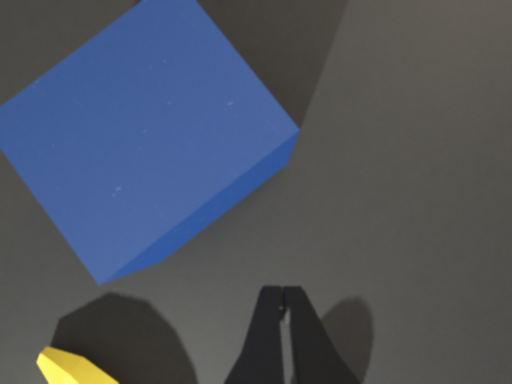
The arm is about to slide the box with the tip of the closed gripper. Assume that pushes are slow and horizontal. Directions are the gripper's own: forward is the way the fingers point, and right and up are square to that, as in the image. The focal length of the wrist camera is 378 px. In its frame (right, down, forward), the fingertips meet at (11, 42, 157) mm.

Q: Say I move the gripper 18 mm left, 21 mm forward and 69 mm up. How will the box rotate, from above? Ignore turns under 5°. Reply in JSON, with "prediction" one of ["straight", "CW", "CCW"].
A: {"prediction": "CCW"}

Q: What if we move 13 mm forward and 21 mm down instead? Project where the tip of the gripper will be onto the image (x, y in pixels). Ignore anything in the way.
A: (280, 320)

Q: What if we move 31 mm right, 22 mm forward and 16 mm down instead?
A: (343, 303)

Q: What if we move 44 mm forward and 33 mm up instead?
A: (279, 192)

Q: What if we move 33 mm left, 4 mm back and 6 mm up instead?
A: (201, 283)

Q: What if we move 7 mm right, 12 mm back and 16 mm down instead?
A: (300, 344)

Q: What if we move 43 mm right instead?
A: (387, 294)

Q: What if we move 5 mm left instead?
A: (270, 292)

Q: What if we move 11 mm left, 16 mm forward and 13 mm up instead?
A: (257, 249)
